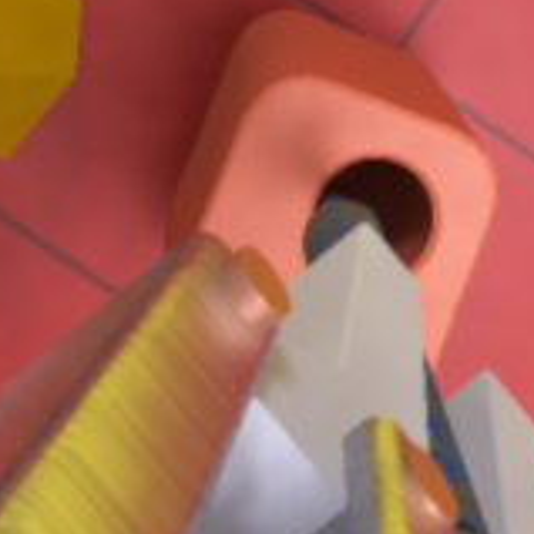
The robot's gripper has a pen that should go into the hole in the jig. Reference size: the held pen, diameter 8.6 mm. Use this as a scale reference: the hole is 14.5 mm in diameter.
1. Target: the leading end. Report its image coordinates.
[331, 197]

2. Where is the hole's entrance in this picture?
[374, 222]

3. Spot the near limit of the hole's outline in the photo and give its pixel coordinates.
[356, 162]

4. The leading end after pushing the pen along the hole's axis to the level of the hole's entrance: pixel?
[330, 193]

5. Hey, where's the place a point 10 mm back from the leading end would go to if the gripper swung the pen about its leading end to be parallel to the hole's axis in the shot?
[338, 224]

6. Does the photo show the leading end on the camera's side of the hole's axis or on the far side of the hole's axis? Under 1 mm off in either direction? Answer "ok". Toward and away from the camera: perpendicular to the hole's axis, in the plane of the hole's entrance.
Camera's side

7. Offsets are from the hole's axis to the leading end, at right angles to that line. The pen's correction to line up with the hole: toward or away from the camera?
Away

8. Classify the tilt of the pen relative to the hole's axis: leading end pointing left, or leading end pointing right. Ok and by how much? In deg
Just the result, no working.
0.0°

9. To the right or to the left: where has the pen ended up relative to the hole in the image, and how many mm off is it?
To the left, 4.0 mm

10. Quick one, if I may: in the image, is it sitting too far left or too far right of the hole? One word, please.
left

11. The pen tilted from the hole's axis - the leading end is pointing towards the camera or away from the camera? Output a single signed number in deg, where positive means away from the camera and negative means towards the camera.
0.0

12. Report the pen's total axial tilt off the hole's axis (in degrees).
0.0°
